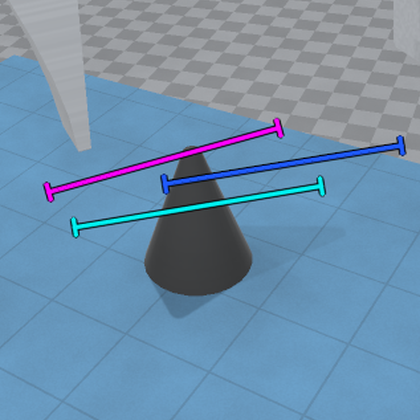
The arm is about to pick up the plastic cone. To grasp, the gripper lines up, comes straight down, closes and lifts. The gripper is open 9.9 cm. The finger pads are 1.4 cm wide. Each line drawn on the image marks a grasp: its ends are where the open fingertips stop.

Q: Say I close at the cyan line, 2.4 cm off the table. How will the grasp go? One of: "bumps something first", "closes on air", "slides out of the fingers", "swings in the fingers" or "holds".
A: holds
